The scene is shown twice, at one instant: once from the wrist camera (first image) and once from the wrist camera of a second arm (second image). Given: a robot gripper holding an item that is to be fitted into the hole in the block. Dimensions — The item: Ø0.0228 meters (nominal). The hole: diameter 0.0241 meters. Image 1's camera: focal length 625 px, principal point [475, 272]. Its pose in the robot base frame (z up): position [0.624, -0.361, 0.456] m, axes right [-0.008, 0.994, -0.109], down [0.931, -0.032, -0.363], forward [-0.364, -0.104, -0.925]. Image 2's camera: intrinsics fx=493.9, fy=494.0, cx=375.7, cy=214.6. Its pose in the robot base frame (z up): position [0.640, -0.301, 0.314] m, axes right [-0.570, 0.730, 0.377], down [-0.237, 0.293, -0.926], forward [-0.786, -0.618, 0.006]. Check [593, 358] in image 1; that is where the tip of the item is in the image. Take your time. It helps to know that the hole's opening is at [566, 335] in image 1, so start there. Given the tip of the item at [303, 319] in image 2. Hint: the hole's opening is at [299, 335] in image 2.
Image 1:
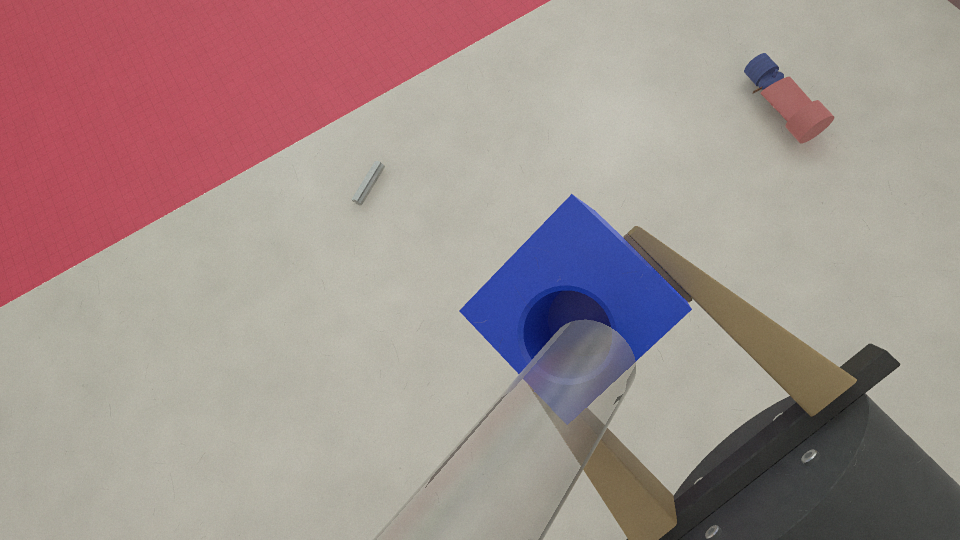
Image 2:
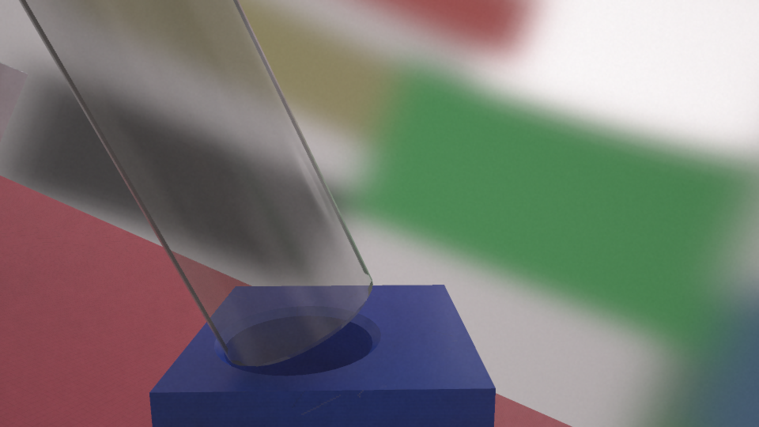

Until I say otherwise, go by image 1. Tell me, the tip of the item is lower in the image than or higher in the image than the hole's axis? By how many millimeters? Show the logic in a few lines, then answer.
Leading end at [593, 358], hole at [566, 335]
Gap along the axis ≈ 6.4 mm
Pushed straight in, it lands at [595, 354]
Its miss has a component of 18.5 px toward the bottom of the picture
Scale that way ≈ 3.73 px/mm
Offset = 18.5 / 3.73 = 5.0 mm
Answer: lower, 5.0 mm
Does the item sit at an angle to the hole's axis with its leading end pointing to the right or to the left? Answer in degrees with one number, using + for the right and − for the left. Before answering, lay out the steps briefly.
Leading end at [593, 358]
50 mm back along its center line: [505, 480]
If it were straight, that would be at [565, 402]
The difference has a component of 63.9 px to the left
At about 5.34 px/mm, that's 63.9 / 5.34 = 12.0 mm
Its rear end leans asin(12.0 / 50) = 14° that way, so its leading end points to the right
Answer: 14
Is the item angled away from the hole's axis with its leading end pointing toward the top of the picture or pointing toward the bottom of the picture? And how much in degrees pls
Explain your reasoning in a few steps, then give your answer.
Leading end at [593, 358]
50 mm back along its center line: [505, 480]
If it were straight, that would be at [565, 402]
The difference has a component of 89.7 px toward the bottom of the picture
At about 5.35 px/mm, that's 89.7 / 5.35 = 16.8 mm
Its rear end leans asin(16.8 / 50) = 20° that way, so its leading end points toward the top of the picture
Answer: up, 20 deg
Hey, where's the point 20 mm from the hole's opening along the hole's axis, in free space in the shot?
[554, 345]
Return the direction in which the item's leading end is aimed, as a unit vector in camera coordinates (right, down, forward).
[0.49, -0.36, 0.80]
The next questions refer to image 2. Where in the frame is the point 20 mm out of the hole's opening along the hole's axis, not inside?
[295, 215]
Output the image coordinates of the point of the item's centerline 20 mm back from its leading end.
[238, 196]
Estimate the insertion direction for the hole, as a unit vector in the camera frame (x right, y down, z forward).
[0.00, 0.98, 0.18]
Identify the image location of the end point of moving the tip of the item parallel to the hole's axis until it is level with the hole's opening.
[305, 360]
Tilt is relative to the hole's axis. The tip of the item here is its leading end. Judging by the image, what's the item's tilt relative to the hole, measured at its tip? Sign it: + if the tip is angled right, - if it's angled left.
24°
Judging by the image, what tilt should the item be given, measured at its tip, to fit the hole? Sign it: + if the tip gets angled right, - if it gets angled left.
-24°
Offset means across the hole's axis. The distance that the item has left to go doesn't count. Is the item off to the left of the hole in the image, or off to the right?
It's off to the right.
